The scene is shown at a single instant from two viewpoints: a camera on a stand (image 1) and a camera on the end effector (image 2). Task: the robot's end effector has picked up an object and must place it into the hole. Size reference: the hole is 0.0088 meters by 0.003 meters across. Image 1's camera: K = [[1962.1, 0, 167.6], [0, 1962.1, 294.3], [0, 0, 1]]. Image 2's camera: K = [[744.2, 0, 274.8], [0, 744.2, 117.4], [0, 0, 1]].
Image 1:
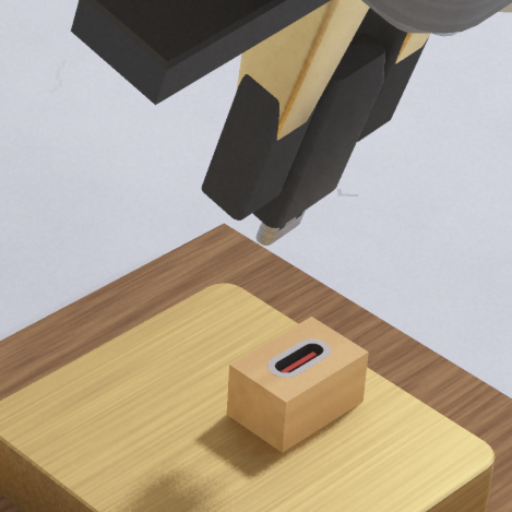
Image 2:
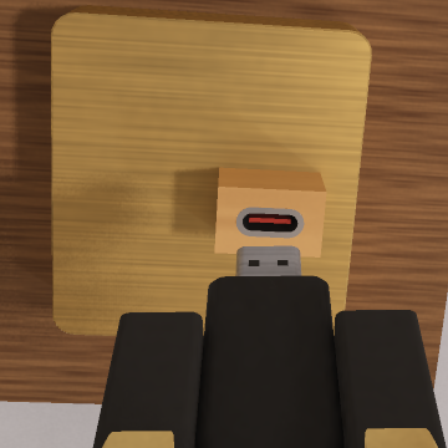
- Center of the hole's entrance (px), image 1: (299, 358)
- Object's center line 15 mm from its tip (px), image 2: (268, 344)
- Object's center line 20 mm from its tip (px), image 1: (319, 132)
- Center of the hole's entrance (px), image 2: (270, 222)
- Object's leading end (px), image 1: (277, 230)
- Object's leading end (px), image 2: (268, 251)
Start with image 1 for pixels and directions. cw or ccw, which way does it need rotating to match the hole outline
cw
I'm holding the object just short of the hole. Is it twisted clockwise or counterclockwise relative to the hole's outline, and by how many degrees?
Counterclockwise, 5 degrees.
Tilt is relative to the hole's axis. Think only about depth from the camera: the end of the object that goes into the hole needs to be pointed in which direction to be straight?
Toward the camera
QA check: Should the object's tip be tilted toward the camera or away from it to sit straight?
The tip should be tilted 13° toward the camera.
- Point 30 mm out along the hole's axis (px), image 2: (281, 321)
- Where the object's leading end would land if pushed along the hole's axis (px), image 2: (262, 195)
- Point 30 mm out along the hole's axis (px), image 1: (313, 183)
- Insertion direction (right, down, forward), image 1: [-0.02, 0.80, 0.60]
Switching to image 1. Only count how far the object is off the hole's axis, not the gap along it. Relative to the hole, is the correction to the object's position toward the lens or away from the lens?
Toward the lens
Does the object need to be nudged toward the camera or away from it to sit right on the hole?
Toward it
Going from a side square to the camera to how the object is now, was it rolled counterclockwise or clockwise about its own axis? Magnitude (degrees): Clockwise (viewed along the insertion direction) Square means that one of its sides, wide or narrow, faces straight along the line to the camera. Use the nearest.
25° clockwise
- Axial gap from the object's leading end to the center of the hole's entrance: 20.6 mm
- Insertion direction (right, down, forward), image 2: [-0.05, -0.26, 0.96]
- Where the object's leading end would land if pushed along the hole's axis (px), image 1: (269, 347)
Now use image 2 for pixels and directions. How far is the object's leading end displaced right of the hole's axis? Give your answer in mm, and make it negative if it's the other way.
-0.7
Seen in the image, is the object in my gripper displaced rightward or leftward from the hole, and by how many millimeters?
Leftward, 0.7 mm
